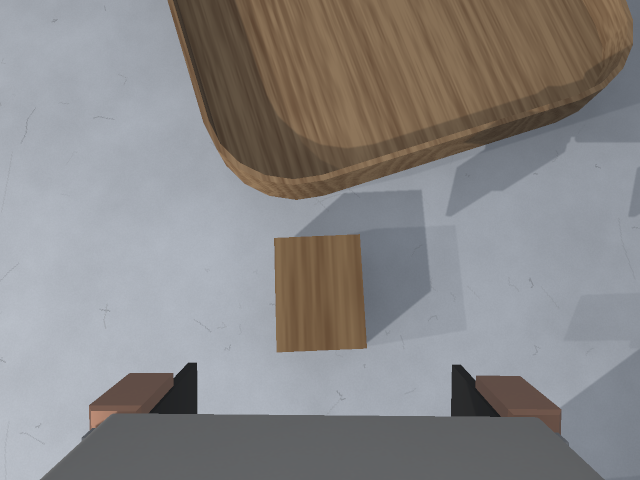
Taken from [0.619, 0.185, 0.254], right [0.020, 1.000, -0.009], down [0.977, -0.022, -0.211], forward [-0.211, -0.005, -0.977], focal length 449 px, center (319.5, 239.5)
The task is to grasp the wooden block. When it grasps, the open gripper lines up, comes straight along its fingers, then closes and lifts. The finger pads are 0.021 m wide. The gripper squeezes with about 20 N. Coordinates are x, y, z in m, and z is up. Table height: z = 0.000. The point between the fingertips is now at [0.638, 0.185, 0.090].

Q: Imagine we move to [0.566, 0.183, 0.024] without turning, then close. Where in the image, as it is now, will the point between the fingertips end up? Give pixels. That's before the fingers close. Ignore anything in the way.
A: [317, 232]

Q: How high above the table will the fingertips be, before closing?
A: 0.024 m

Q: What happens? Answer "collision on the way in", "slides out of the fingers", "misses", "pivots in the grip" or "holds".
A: holds

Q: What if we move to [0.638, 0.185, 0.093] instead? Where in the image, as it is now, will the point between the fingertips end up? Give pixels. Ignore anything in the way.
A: [324, 392]
